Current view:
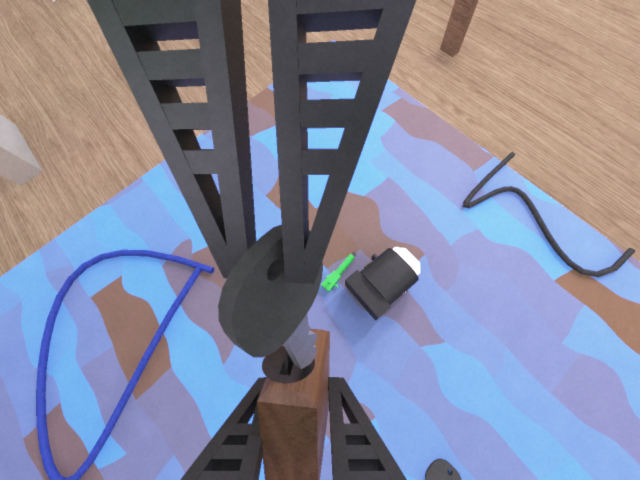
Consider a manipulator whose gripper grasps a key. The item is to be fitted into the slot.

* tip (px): (309, 357)
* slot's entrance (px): (288, 362)
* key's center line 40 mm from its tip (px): (266, 262)
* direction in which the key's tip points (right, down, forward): [0.17, 0.69, 0.71]
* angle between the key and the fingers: 28°
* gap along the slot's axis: 1.8 mm
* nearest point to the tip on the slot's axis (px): (288, 357)
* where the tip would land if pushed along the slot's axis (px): (309, 363)
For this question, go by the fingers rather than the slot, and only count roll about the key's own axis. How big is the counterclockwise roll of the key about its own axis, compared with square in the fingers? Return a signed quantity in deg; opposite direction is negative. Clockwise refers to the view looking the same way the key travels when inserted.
-27
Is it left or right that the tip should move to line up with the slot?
left
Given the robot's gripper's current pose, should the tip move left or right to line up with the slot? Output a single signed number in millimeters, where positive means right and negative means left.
-5.7
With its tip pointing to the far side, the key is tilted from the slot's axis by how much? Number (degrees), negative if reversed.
26
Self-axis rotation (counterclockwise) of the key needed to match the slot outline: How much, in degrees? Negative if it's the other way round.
29
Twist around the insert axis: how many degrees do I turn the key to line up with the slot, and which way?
29°, counterclockwise
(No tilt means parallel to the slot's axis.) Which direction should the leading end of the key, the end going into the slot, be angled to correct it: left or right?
left
